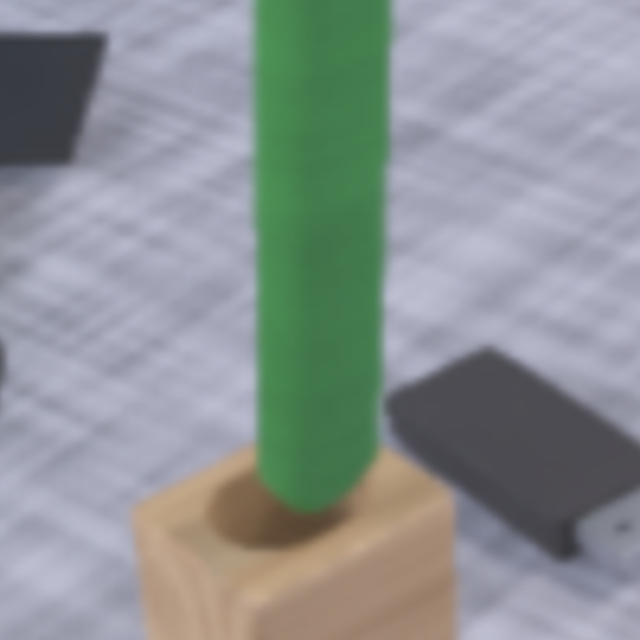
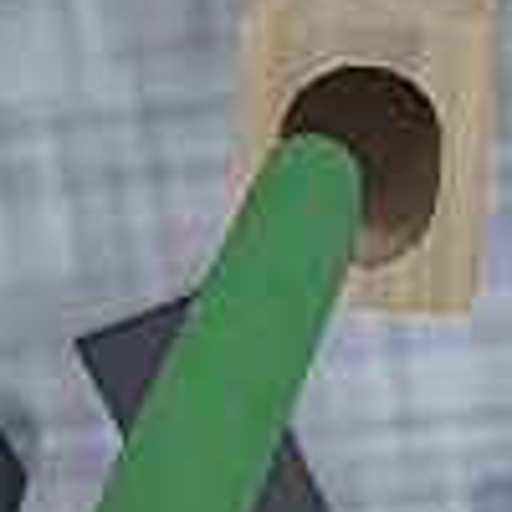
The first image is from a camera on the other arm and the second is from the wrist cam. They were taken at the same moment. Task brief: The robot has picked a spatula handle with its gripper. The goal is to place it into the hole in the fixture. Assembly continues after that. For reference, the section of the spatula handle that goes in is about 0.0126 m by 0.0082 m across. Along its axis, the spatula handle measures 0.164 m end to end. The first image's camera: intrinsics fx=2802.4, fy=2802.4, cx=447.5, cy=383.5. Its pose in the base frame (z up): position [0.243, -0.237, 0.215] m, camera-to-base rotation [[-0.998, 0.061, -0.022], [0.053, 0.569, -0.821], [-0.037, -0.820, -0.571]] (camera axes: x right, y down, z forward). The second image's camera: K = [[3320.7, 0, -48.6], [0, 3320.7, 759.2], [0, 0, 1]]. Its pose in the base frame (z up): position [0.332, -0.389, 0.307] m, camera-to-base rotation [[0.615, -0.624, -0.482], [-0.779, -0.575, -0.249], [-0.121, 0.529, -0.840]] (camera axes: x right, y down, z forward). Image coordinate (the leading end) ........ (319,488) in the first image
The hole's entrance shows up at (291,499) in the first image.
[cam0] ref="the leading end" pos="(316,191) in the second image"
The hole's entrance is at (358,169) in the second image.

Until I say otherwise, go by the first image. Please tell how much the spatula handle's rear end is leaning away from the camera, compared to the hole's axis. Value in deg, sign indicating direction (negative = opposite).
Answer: -7

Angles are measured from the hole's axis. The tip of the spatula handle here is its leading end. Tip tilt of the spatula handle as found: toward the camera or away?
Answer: As found, the tip is tilted 7° away from the camera.

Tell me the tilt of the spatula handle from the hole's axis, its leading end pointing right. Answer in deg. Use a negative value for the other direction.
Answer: -4

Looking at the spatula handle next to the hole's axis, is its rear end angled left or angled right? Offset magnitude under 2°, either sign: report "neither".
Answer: right

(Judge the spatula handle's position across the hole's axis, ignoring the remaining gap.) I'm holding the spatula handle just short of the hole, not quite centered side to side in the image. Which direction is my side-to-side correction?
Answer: Leftward.

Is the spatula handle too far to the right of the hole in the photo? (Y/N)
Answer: Y

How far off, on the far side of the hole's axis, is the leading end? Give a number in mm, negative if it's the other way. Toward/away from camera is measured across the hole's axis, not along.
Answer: -2.0

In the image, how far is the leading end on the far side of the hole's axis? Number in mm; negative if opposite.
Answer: -2.0
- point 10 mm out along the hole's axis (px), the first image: (283,415)
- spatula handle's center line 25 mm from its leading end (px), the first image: (320,285)
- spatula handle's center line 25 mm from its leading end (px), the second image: (262,312)
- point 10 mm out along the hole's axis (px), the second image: (356,217)
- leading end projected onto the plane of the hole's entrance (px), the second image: (317,179)
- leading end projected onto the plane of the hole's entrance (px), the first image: (320,509)

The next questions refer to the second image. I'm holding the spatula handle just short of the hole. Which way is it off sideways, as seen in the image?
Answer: Left.

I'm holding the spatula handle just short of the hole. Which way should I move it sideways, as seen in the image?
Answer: Right.

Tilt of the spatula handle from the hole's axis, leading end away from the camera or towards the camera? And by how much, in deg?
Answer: 1° away
